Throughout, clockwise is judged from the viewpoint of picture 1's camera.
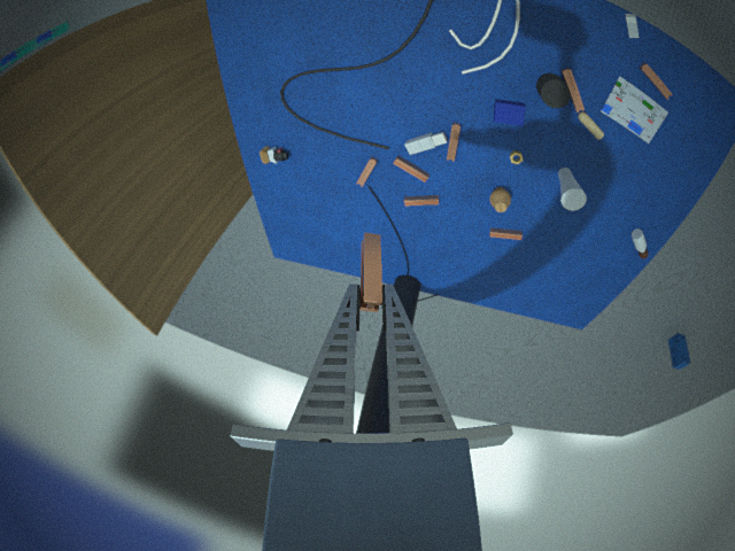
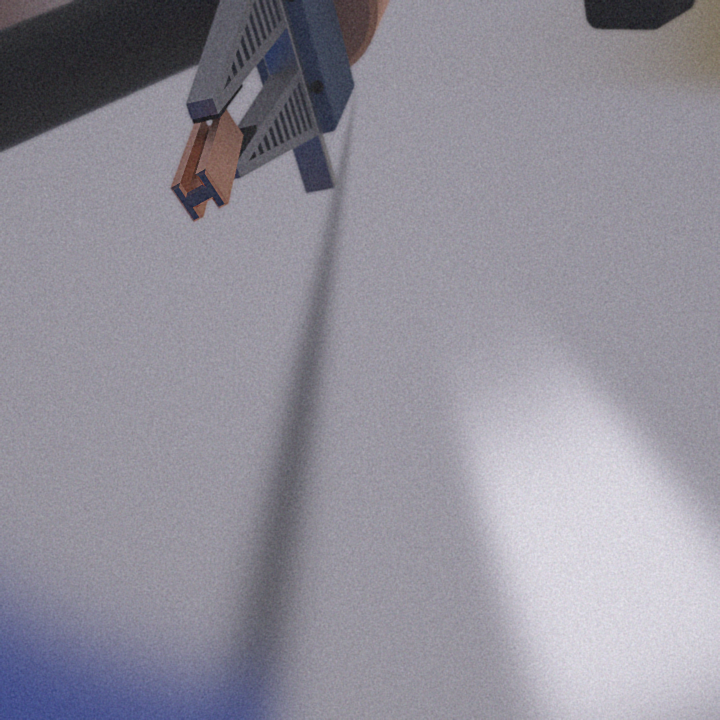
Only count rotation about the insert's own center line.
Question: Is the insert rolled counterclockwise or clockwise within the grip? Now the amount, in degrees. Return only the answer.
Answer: 13° clockwise

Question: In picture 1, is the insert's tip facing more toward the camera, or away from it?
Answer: Away
